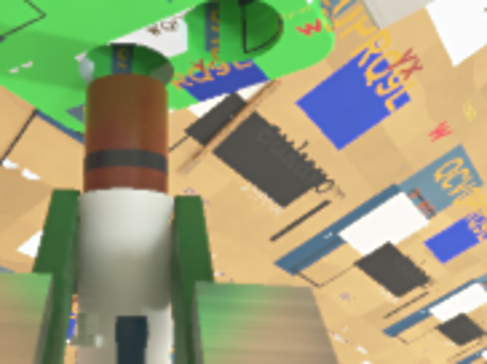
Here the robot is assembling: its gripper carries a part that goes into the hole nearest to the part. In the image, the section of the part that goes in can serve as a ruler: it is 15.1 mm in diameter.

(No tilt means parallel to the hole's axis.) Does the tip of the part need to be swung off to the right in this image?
Yes.
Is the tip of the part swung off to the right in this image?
No.
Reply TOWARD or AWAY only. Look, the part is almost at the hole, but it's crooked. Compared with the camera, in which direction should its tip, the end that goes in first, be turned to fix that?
AWAY
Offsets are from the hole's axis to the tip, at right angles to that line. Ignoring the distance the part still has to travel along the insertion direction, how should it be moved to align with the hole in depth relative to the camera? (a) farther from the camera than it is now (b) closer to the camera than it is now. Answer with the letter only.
b
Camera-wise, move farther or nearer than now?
Nearer
